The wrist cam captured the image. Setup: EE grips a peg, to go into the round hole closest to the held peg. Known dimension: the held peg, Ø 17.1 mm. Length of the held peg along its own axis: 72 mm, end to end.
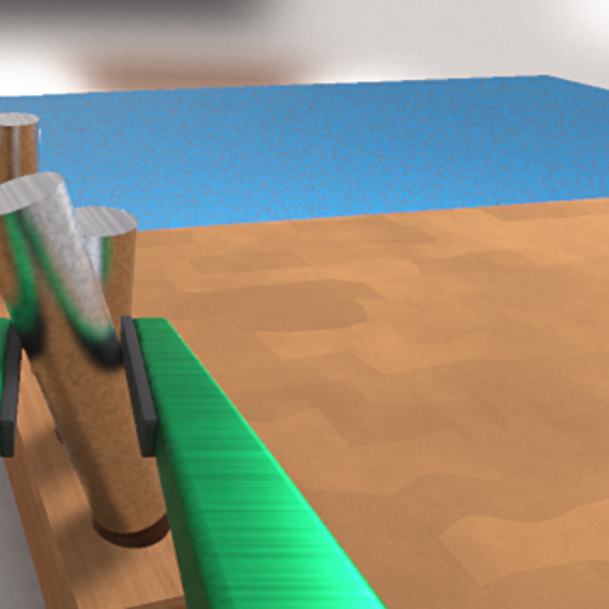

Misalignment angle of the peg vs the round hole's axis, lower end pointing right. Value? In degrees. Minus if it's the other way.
18.9
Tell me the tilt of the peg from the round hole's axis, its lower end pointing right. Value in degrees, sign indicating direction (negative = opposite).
18.9
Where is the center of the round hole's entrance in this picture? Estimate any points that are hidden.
(130,517)
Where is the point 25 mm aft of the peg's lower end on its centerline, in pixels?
(96,410)
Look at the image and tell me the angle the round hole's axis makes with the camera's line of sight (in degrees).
44.8
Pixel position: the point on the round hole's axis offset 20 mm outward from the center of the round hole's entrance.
(136,444)
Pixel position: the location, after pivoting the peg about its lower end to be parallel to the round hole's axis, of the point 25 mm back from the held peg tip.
(138,406)
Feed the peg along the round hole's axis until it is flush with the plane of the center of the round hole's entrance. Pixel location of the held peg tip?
(130,516)
